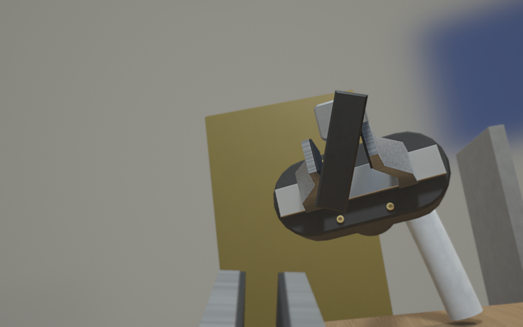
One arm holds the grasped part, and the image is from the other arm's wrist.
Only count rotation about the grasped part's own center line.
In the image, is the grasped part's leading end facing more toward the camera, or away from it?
Toward
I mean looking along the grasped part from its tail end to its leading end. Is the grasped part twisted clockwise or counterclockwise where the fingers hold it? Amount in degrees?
27° counterclockwise
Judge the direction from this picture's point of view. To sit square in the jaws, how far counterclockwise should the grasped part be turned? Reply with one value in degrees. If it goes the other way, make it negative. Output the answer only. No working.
+27
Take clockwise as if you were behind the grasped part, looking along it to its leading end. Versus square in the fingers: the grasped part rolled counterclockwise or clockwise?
Counterclockwise
